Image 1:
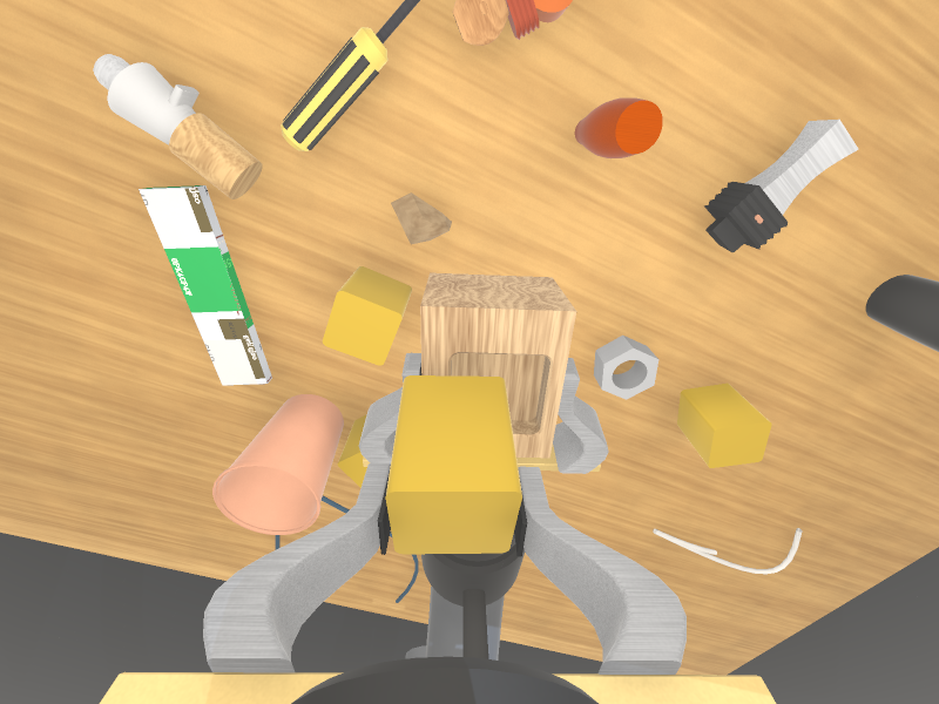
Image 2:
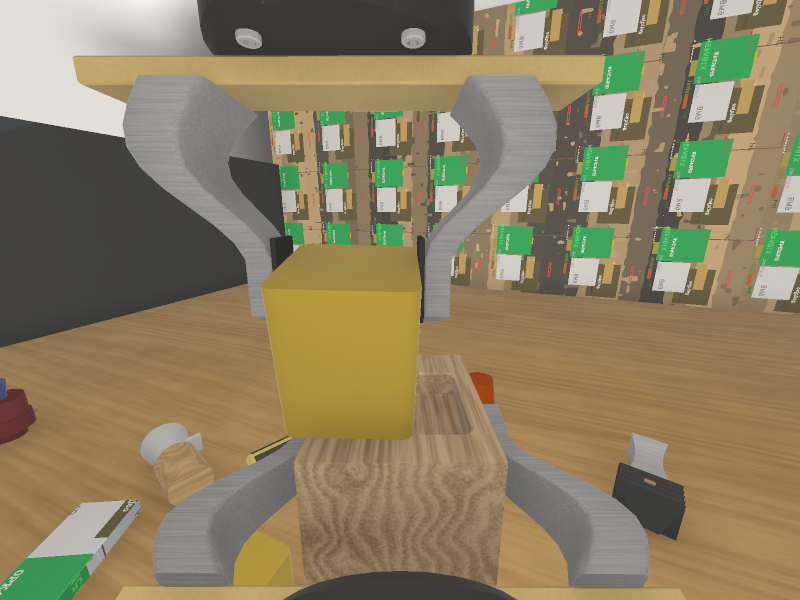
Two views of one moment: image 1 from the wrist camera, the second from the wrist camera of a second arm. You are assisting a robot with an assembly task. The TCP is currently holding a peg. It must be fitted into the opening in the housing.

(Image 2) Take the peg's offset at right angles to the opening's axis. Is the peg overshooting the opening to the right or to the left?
left
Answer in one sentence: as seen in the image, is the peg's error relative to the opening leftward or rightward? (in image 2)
Its error is leftward.
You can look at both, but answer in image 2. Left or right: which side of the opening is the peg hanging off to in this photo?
left
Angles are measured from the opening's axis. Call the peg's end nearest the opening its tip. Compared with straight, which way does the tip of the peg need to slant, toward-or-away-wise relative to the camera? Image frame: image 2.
Toward the camera
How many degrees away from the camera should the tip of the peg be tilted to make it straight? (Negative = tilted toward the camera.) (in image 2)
-11°
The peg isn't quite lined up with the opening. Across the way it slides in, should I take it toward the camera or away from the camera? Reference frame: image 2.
away
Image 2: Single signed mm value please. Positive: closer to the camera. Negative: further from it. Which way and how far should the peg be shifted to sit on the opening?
-3.2
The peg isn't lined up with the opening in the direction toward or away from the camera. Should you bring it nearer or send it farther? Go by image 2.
Farther
